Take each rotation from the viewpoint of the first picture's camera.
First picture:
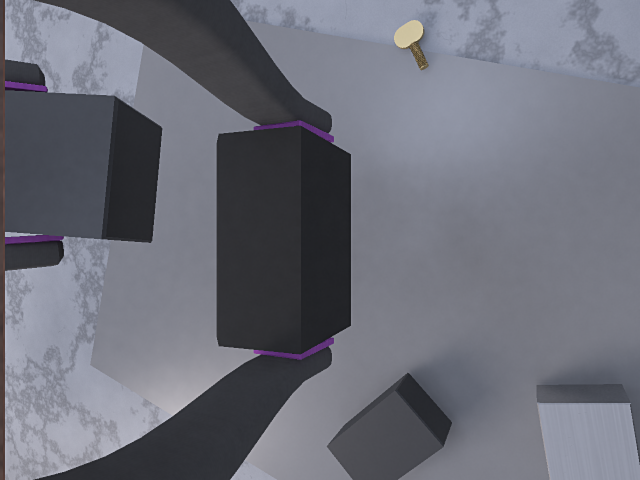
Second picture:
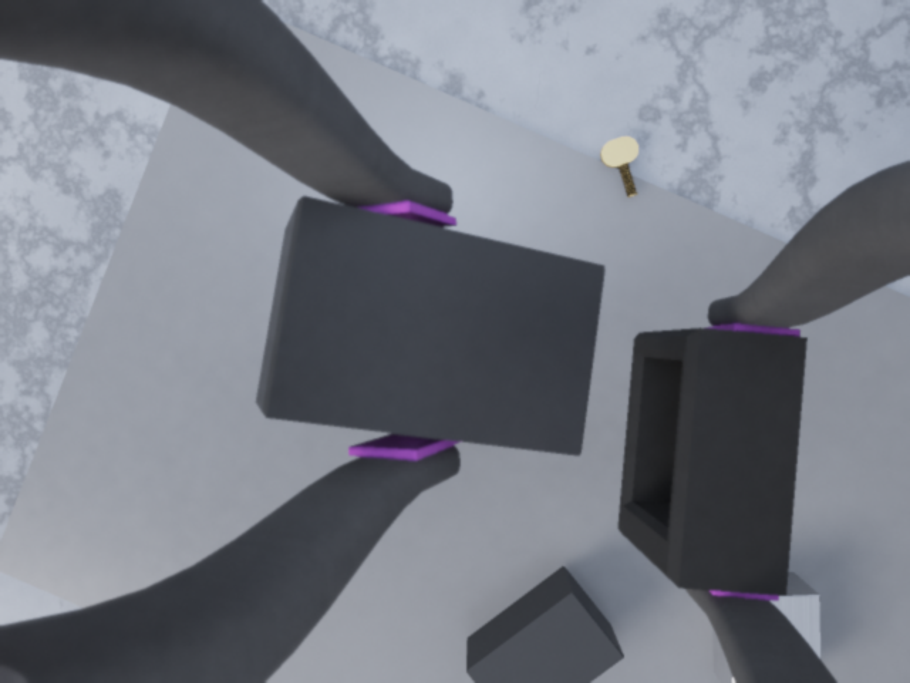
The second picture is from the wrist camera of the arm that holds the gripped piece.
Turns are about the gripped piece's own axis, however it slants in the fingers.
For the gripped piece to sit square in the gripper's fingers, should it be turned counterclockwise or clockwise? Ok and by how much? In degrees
counterclockwise, 2 degrees
